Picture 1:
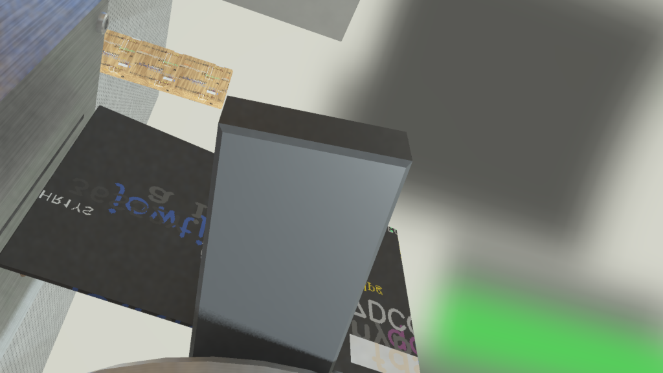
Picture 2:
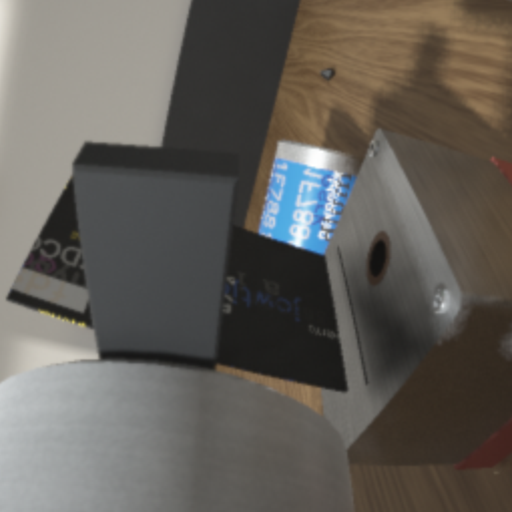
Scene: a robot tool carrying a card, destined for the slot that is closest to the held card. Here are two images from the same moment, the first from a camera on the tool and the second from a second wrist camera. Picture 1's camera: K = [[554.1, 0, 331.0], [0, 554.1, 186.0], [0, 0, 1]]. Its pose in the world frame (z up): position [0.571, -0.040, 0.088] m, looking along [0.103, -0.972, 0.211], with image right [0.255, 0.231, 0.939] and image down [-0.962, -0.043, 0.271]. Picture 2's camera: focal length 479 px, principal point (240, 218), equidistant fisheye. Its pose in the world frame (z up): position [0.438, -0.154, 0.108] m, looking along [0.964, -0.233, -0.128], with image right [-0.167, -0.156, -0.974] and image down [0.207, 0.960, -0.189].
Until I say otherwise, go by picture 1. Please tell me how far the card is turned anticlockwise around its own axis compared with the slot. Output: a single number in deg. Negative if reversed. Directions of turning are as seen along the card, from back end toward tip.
0
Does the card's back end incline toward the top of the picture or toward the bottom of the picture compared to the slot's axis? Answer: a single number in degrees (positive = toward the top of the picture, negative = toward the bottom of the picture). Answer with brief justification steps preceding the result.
Tip at (56, 169)
50 mm back along its center line: (277, 253)
If it were straight, that would be at (289, 231)
The difference has a component of 23.8 px toward the bottom of the picture
At about 4.43 px/mm, that's 23.8 / 4.43 = 5.4 mm
Its back end leans asin(5.4 / 50) = 6° that way, so its tip points toward the top of the picture
Answer: -6
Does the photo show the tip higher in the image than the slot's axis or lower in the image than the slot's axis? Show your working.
Tip at (56, 169), slot at (38, 179)
Gap along the axis ≈ 3.4 mm
Pushed straight in, it lands at (38, 165)
Its miss has a component of 14.3 px toward the top of the picture
Scale that way ≈ 4.91 px/mm
Offset = 14.3 / 4.91 = 2.9 mm
Answer: higher
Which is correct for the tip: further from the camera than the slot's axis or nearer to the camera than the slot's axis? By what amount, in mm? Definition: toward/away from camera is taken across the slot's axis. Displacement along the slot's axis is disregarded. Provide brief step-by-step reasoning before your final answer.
Picture 1: tip at (56, 169), slot at (38, 179)
Picture 2: tip at (335, 315), slot at (351, 307)
Let g be the gap along the axis, d the offset away from picture 1's camera, and s the offset downward in picture 1
s ≈ -2.9 mm
In picture 1 it looks 2.6 mm out along the axis: 0.97 g + 0.26 d = 2.6
In picture 2 it looks 3.2 mm across the axis (down is positive): -1.0 d - 0.08 s = 3.2
Solving: g = 3.5 mm, d = -3.0 mm
Answer: 3.0 mm nearer
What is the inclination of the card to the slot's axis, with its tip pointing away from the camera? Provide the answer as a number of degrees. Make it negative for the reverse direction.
-6
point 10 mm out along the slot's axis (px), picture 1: (87, 192)
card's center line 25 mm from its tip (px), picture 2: (257, 293)
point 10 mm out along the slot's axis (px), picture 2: (319, 302)
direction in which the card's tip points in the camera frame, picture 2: [0.93, 0.31, 0.21]
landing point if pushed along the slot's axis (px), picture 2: (346, 317)
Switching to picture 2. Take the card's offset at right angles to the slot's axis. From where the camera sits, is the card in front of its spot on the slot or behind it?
behind
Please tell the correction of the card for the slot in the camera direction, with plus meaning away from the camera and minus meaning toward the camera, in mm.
-2.7 mm
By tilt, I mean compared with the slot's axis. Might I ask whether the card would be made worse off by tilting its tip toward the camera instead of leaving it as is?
No
